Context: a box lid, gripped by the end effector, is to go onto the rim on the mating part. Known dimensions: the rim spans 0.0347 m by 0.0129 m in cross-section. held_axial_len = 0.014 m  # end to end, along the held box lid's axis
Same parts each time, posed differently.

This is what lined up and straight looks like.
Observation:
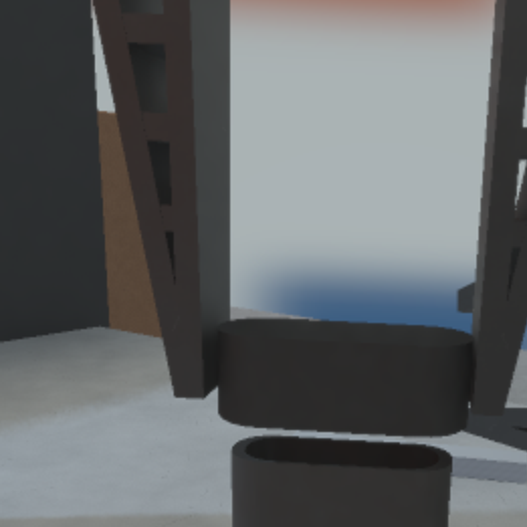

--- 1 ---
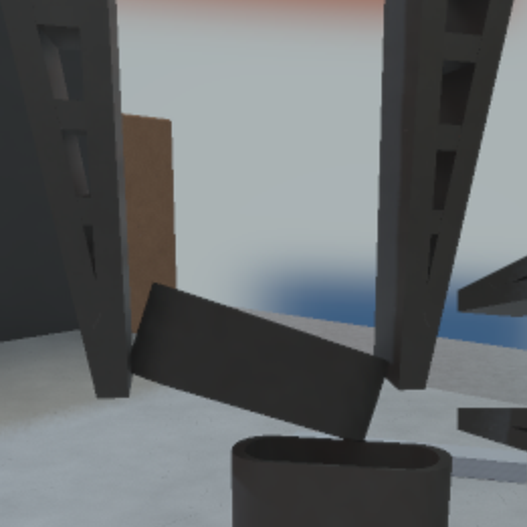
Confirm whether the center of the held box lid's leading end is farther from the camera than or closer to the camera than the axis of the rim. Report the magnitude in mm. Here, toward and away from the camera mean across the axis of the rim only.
Farther, 3.0 mm
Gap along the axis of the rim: 6.6 mm

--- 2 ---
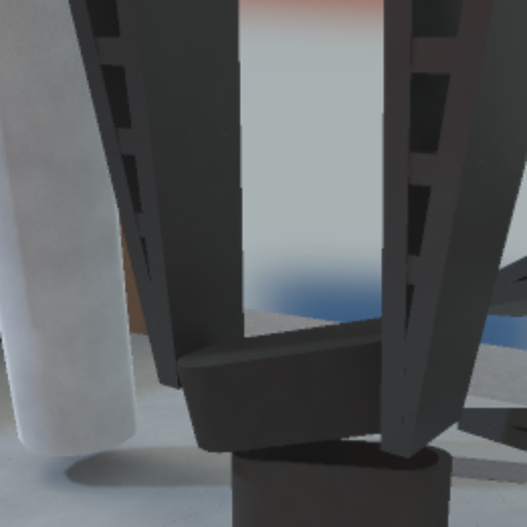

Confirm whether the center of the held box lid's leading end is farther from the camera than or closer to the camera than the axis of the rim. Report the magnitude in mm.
Farther, 0.5 mm
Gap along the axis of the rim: 4.4 mm

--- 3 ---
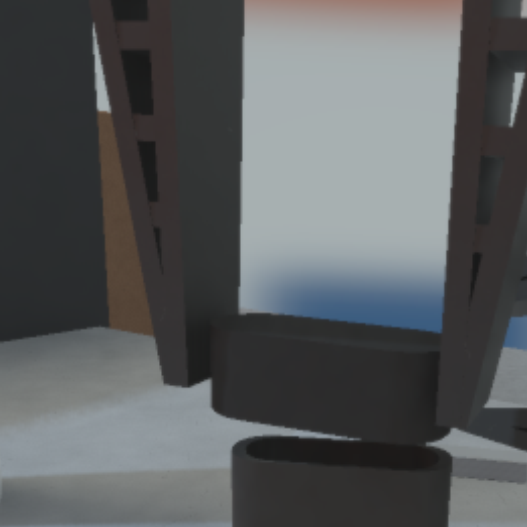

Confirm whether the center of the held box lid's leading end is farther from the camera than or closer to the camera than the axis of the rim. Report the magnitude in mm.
Farther, 0.2 mm
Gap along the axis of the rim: 5.8 mm

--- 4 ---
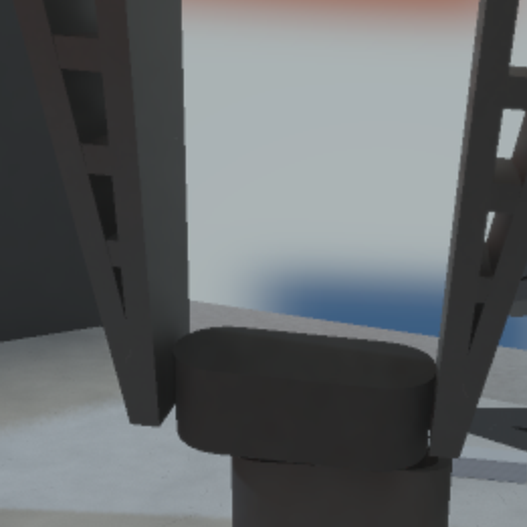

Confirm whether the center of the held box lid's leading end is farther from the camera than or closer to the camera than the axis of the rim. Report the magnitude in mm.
Closer, 1.0 mm
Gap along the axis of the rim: 3.0 mm

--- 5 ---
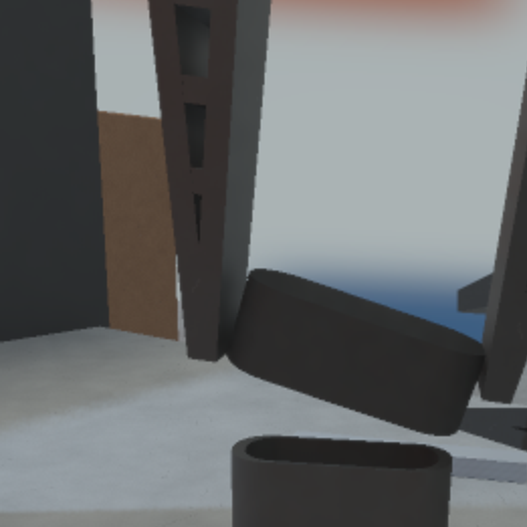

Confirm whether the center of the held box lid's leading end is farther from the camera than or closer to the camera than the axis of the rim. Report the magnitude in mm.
Farther, 3.8 mm
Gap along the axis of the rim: 9.0 mm

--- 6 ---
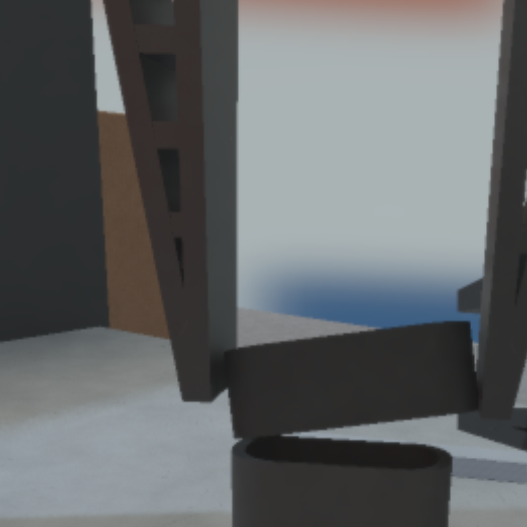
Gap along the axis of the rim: 4.7 mm

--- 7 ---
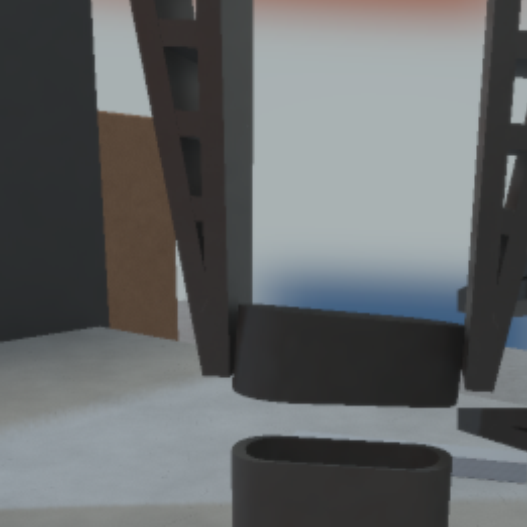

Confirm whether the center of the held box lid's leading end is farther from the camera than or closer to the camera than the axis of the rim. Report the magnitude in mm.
Farther, 8.5 mm
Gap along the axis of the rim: 6.8 mm
